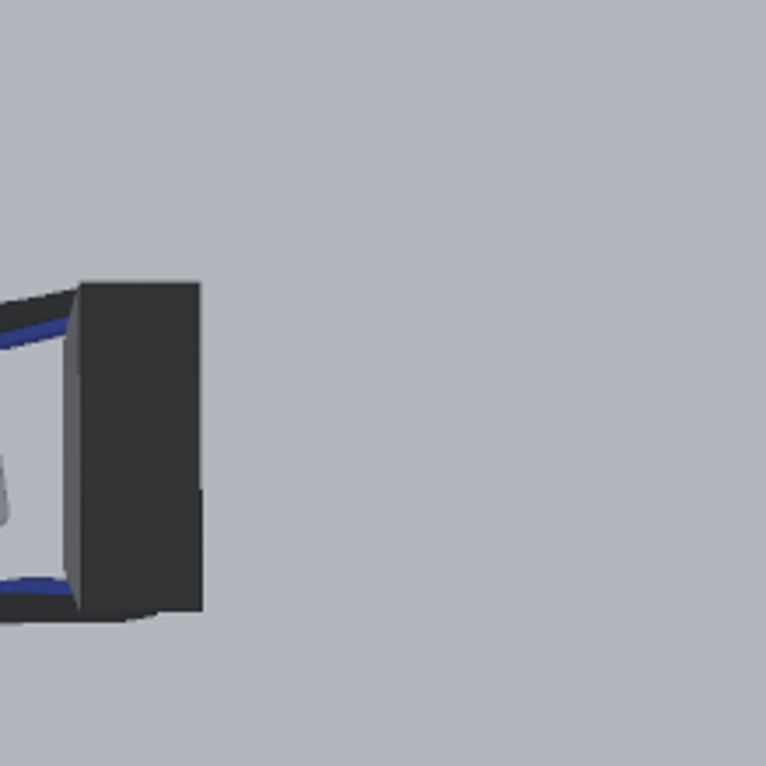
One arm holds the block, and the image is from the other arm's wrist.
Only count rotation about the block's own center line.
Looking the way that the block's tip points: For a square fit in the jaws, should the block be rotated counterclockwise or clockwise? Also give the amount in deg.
clockwise, 5.0 degrees
